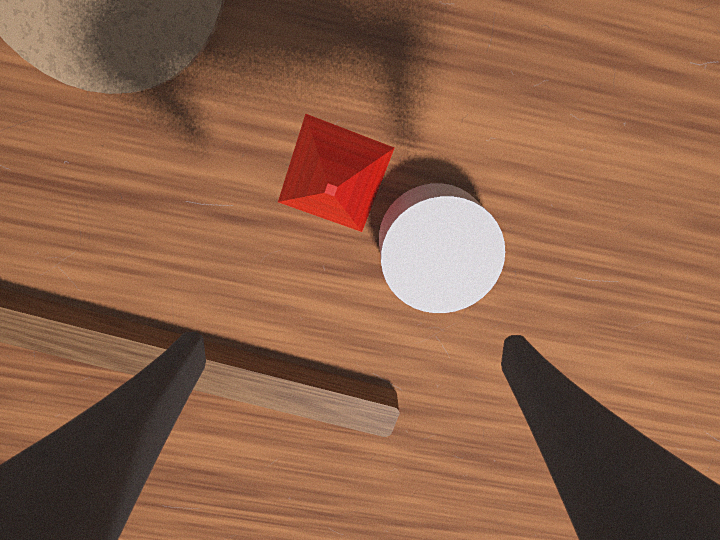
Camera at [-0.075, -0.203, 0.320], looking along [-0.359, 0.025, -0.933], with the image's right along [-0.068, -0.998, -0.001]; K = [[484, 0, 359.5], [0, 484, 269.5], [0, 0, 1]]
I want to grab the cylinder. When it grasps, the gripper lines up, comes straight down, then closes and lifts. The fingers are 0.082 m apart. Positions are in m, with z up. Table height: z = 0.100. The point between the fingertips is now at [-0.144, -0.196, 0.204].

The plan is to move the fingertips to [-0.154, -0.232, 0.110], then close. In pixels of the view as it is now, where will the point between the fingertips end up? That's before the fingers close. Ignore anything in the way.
[435, 260]

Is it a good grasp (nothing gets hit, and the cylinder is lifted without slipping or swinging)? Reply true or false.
true

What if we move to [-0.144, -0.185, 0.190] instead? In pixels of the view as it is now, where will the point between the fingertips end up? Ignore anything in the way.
[316, 329]

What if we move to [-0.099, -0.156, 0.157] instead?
[225, 167]

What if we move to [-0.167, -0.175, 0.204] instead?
[287, 423]

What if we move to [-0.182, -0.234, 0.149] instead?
[455, 357]

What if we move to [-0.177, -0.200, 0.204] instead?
[375, 446]

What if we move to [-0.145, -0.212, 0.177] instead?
[403, 308]

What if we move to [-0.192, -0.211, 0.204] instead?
[412, 483]
